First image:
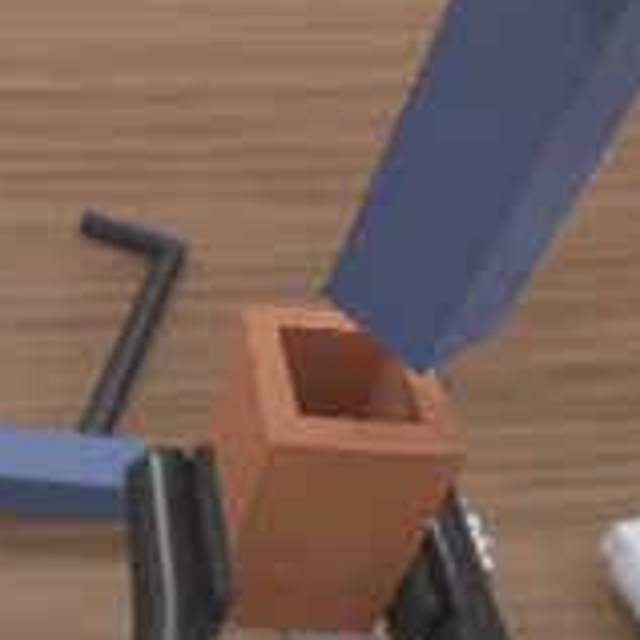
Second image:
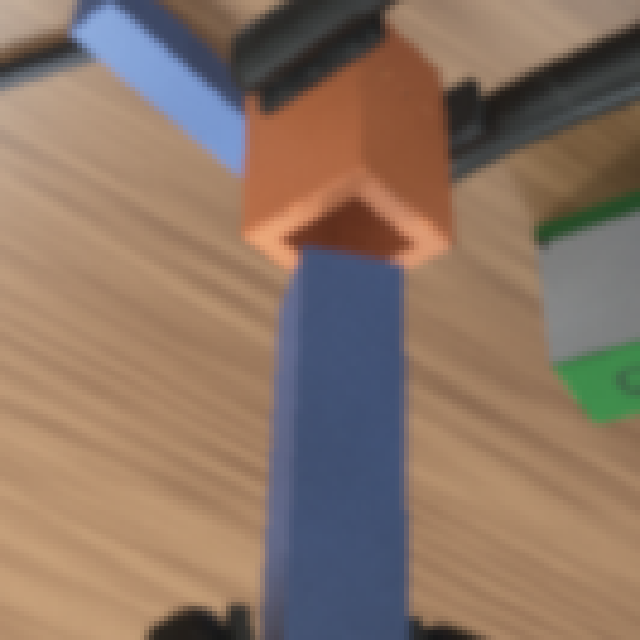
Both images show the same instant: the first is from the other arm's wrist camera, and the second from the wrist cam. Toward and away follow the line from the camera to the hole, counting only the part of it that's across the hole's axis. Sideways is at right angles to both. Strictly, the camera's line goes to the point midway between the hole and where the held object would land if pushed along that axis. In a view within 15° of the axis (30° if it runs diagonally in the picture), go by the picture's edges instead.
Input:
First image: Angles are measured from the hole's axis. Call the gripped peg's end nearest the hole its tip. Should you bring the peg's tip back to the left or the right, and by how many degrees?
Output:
The right, 3°

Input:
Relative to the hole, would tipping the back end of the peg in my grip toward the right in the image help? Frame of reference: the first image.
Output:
No

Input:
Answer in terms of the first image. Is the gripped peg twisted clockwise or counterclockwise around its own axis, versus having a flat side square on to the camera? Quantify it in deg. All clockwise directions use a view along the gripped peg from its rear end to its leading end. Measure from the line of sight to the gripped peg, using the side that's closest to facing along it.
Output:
22° clockwise

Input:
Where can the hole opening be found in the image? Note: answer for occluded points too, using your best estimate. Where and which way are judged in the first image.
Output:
[347, 372]

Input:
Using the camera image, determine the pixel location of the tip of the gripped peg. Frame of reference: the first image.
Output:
[407, 314]

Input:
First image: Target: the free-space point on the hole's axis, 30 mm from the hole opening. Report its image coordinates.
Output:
[454, 101]

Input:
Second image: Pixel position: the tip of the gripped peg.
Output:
[339, 285]

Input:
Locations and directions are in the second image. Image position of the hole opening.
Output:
[347, 242]

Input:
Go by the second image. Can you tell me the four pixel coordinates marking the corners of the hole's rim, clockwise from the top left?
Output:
[277, 238], [357, 195], [419, 245], [338, 285]

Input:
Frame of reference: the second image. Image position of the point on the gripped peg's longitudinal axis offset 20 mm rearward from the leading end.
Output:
[336, 432]

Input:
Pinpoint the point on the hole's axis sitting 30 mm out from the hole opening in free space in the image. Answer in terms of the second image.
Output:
[353, 464]

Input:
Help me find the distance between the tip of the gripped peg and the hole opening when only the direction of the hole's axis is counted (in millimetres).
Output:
9

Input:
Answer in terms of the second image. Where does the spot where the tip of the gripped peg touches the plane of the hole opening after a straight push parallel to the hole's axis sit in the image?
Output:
[338, 227]

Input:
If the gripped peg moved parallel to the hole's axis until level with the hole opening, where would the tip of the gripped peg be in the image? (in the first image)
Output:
[379, 381]
